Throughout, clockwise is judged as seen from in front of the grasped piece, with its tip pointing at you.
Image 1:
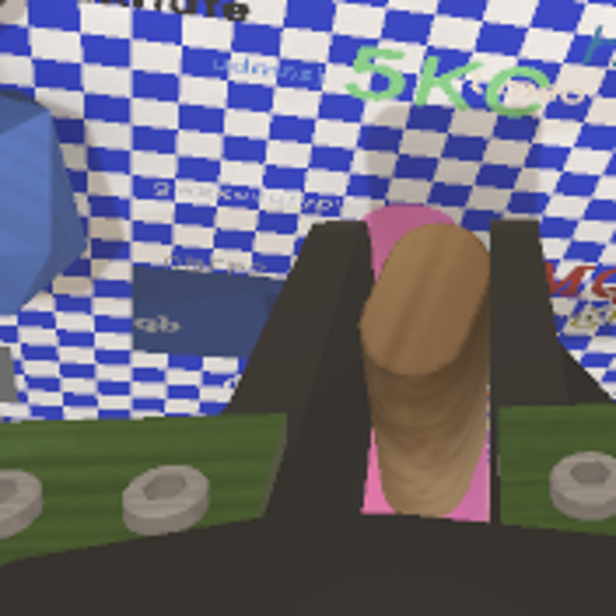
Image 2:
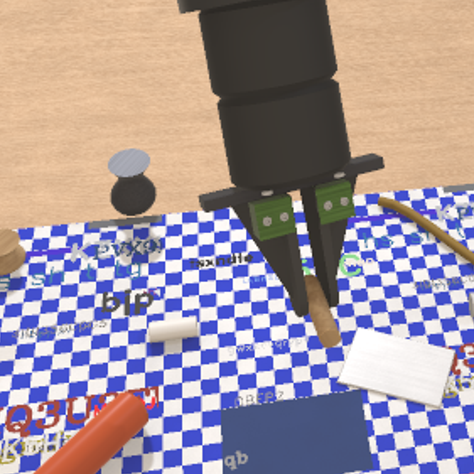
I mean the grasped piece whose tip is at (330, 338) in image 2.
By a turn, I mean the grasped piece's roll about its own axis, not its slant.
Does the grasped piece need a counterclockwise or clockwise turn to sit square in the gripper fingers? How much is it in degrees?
20 deg clockwise
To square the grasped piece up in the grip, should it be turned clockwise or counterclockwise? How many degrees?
20 deg clockwise
